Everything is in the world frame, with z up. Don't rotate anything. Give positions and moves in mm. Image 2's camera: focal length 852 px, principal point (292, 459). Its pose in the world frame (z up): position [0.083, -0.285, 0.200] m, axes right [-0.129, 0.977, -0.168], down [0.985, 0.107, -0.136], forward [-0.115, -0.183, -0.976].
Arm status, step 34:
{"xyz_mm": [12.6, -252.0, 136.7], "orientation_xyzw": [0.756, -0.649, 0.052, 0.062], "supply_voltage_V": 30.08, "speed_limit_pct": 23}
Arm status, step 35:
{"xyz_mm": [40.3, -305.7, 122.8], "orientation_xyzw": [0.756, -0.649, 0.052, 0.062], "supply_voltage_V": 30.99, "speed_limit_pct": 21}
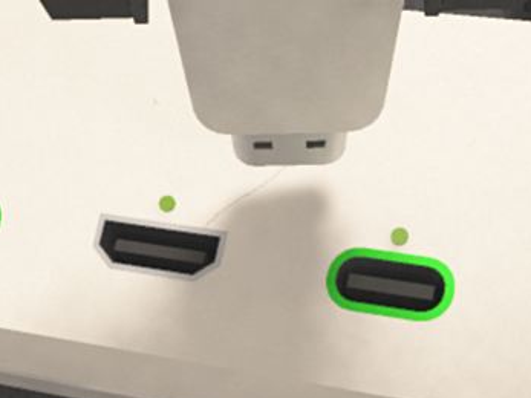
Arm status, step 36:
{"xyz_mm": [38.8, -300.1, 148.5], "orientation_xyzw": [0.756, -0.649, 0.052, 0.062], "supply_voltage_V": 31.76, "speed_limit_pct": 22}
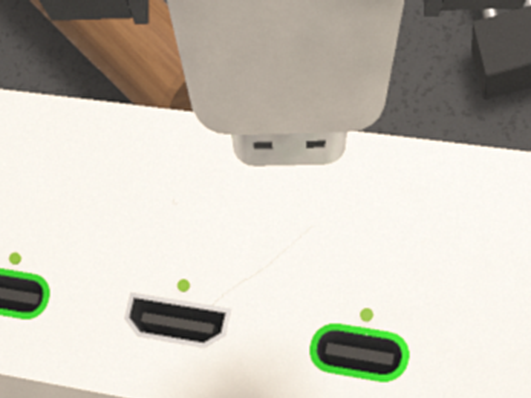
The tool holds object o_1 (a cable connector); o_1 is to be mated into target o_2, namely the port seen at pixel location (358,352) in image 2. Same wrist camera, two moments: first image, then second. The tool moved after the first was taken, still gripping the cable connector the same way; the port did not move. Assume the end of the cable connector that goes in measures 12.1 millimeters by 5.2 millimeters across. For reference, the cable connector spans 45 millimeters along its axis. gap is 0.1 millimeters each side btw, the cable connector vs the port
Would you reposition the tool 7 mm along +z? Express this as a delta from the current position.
[0.0, 0.0, 7.0]
